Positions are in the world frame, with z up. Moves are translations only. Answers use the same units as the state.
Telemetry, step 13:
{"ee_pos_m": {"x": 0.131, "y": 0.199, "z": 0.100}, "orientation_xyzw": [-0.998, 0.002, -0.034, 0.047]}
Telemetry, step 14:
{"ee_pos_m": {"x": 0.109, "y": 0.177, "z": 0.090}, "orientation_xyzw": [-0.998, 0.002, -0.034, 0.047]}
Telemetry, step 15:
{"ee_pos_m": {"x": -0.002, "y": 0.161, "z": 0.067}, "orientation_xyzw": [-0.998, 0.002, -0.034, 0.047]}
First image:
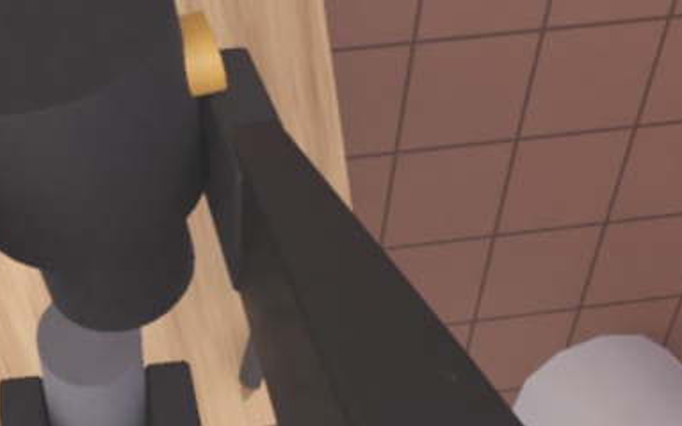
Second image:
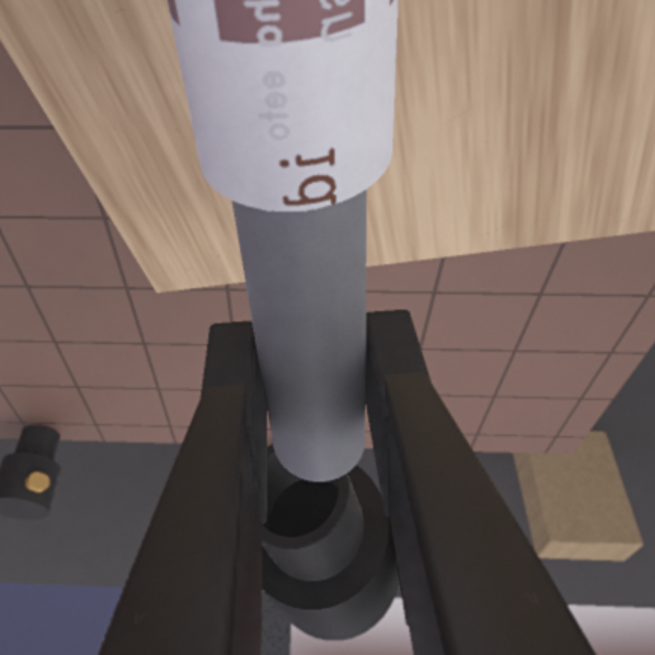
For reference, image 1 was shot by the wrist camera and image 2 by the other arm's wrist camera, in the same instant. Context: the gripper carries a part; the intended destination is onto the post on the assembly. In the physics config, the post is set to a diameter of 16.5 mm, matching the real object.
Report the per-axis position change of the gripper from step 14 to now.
{"x": -0.111, "y": -0.016, "z": -0.023}
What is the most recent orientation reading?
[-0.998, 0.002, -0.034, 0.047]
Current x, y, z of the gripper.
{"x": -0.002, "y": 0.161, "z": 0.067}
